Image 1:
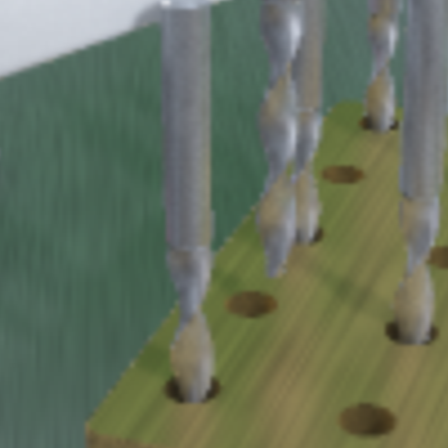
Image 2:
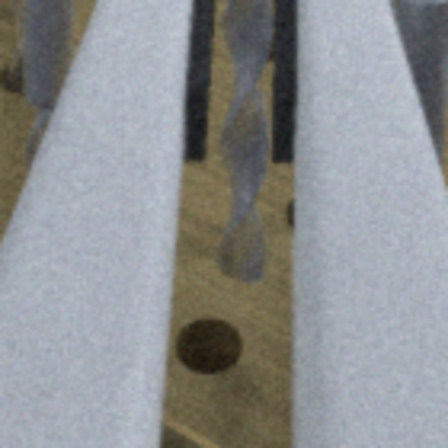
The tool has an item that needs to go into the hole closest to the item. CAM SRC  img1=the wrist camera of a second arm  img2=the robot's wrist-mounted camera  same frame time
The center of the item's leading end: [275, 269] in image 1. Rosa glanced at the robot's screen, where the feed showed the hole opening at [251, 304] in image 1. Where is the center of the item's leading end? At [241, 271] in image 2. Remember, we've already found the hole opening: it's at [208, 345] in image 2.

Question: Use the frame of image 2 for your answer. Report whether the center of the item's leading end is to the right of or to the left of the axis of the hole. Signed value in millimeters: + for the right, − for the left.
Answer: 3.3
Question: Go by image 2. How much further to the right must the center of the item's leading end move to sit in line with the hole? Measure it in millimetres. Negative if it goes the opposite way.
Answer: -3.3
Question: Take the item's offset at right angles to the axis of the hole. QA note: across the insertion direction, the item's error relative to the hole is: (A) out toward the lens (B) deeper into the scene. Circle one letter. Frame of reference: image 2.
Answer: B
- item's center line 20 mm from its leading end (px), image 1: [278, 137]
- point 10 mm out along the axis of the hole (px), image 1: [251, 242]
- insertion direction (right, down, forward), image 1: [-0.02, 0.82, 0.57]
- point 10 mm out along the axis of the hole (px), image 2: [211, 267]
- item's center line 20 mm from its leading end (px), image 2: [245, 111]
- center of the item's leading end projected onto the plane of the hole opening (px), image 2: [238, 325]
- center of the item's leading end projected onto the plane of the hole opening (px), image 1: [275, 313]
